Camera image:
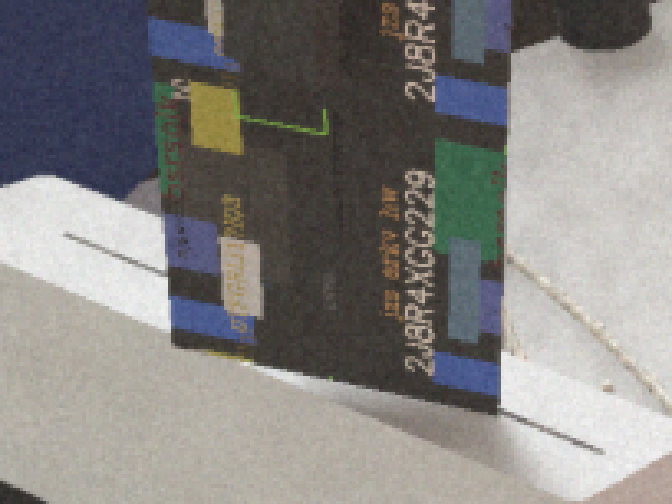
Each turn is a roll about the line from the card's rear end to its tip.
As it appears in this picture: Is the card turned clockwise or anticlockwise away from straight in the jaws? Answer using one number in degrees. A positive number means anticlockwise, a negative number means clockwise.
+22.4

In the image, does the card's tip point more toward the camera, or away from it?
away

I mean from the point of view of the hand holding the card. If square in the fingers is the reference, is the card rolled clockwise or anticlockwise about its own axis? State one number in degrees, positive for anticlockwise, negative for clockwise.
+22.4

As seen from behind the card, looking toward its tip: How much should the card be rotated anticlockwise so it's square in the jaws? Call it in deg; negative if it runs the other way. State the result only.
-22.4

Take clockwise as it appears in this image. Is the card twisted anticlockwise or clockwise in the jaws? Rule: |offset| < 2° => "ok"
anticlockwise
